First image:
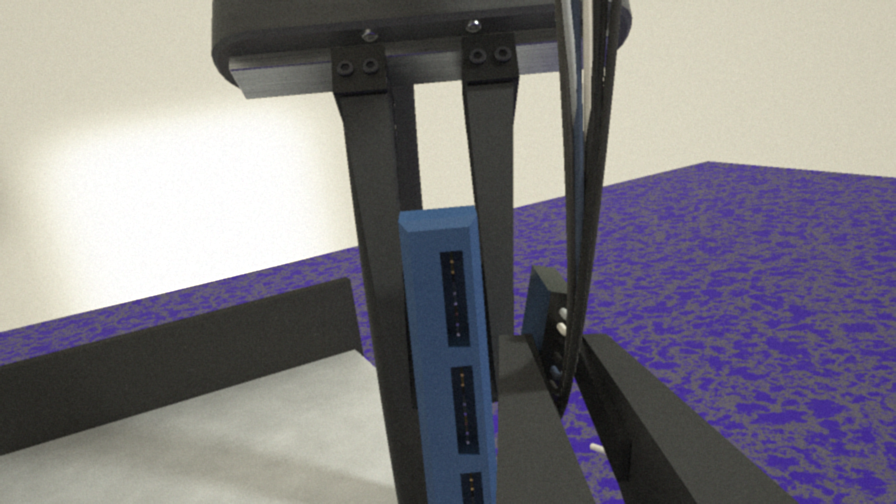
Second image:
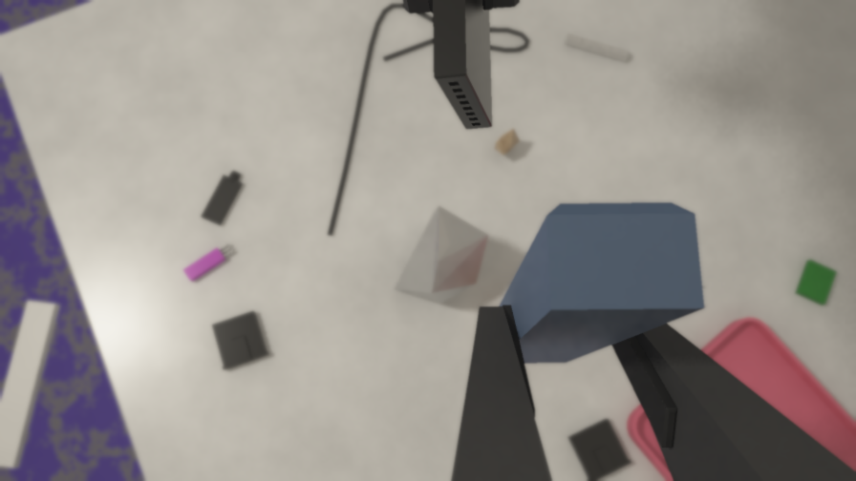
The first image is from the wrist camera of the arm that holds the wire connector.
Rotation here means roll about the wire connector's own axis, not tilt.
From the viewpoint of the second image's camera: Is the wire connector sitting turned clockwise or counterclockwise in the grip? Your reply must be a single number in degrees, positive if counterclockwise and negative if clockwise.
8
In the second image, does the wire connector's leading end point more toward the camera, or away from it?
toward
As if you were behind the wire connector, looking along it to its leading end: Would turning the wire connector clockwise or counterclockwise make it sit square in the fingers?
counterclockwise
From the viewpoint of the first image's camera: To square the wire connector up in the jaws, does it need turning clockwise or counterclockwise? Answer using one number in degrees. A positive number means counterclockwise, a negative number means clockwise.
8
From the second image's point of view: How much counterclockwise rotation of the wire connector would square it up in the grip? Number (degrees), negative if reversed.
-8
